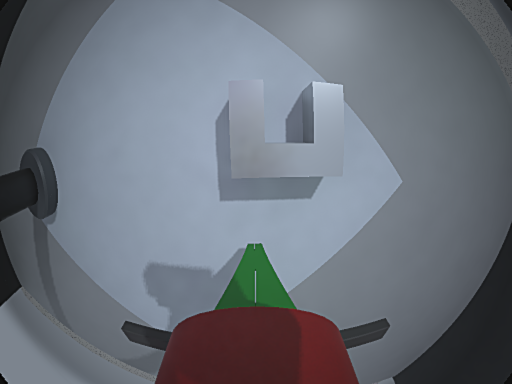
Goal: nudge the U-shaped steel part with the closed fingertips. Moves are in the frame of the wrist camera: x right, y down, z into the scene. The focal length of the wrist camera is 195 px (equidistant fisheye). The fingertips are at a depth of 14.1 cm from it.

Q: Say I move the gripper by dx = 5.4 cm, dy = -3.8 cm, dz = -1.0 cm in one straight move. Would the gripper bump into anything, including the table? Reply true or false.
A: false

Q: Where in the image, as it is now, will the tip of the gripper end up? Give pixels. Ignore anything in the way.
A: (330, 195)

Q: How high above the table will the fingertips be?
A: 1.6 cm
